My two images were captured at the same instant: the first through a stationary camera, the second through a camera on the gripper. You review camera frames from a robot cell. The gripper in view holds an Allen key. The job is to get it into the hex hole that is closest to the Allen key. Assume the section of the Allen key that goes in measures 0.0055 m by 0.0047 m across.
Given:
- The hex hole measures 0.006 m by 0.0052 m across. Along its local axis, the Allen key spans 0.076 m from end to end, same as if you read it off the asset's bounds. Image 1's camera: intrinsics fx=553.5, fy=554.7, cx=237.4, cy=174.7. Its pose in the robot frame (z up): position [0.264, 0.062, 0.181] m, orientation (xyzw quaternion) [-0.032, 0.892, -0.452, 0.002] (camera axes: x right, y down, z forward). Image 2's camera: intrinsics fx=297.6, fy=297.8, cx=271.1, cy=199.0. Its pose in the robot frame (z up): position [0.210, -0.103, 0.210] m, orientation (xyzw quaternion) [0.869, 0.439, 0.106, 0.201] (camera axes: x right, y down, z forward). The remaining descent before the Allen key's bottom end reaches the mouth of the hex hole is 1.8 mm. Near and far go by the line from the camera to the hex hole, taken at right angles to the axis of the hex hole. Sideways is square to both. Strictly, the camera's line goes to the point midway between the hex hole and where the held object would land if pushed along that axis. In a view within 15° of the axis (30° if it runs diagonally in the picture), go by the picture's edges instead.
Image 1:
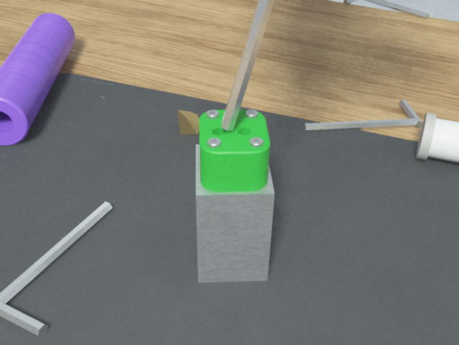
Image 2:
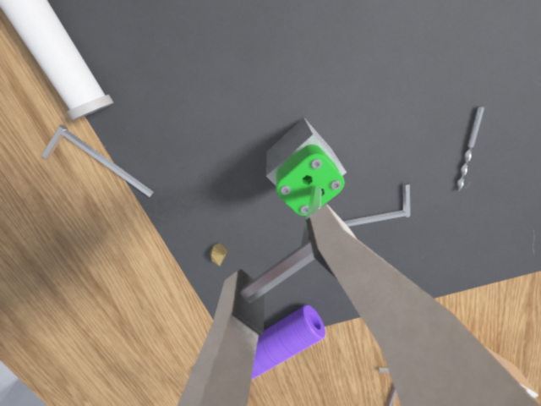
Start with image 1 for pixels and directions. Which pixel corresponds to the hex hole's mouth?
(218, 131)
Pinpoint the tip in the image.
(226, 127)
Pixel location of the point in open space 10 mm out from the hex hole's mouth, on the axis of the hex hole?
(219, 109)
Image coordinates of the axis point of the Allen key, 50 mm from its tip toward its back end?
(265, 3)
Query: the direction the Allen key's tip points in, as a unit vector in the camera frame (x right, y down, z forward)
[-0.27, 0.79, 0.55]
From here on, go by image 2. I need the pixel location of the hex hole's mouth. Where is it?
(319, 192)
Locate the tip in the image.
(316, 189)
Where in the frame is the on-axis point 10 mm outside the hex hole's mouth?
(322, 200)
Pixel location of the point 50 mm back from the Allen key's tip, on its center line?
(312, 223)
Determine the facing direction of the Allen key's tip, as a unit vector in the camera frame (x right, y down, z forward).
[0.17, -0.27, 0.95]
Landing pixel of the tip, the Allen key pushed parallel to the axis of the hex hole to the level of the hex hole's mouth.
(316, 188)
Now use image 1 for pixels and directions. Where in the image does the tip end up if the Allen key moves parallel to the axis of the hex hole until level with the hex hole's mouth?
(226, 131)
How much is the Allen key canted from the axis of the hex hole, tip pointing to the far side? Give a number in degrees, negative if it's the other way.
-1
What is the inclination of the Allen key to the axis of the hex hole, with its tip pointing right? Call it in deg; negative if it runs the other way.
-14
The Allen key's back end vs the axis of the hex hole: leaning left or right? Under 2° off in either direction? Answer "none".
right
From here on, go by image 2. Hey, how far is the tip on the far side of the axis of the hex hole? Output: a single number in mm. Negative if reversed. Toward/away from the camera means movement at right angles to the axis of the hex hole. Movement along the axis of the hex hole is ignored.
-2.9
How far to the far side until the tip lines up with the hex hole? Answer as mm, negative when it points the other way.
2.9
